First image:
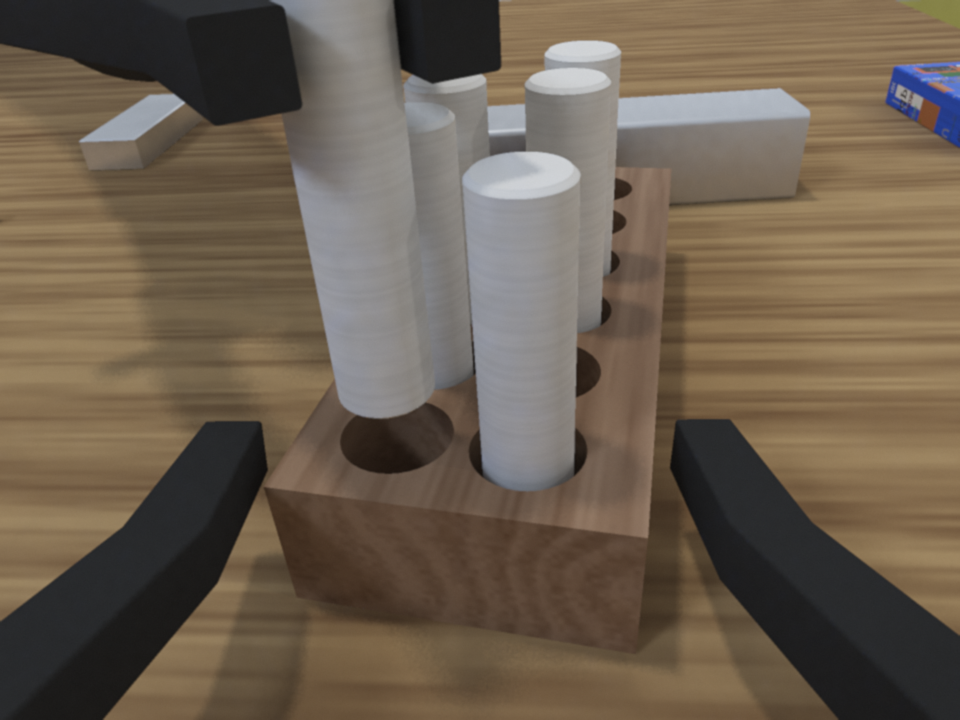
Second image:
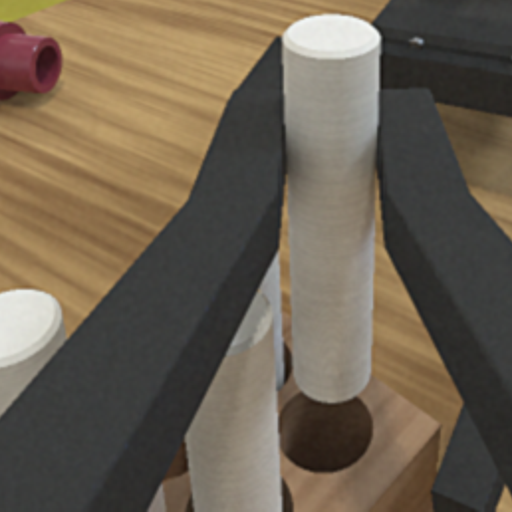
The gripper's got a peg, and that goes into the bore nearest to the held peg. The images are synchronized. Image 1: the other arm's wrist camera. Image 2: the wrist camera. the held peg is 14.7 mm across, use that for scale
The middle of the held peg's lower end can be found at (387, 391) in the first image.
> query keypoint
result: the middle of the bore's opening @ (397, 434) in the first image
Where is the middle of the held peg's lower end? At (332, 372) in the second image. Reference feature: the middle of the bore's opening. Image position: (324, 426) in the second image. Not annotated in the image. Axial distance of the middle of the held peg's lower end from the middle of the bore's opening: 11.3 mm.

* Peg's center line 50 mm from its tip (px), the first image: (333, 45)
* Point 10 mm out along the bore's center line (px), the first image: (389, 385)
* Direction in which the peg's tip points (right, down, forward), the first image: [0.05, 0.82, 0.57]
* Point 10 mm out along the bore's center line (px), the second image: (324, 390)
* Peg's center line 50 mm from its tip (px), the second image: (331, 150)
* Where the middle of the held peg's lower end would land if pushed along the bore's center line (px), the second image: (332, 413)
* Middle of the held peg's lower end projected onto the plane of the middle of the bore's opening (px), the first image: (396, 447)

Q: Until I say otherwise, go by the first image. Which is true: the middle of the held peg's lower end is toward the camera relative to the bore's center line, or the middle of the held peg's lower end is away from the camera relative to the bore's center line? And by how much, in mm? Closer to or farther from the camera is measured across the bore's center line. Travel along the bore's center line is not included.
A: Toward, 3.3 mm

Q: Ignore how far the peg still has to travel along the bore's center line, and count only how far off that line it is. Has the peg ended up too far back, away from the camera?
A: No

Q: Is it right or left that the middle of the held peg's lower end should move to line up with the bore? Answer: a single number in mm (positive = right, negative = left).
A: 0.5

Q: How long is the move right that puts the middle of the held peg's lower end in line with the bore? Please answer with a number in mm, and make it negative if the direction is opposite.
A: 0.5

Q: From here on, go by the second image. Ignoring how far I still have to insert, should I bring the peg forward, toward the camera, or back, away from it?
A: I should bring it forward.

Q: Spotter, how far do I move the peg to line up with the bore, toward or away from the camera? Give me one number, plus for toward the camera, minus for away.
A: +3.0 mm

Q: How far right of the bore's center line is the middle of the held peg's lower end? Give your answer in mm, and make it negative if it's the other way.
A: 1.5
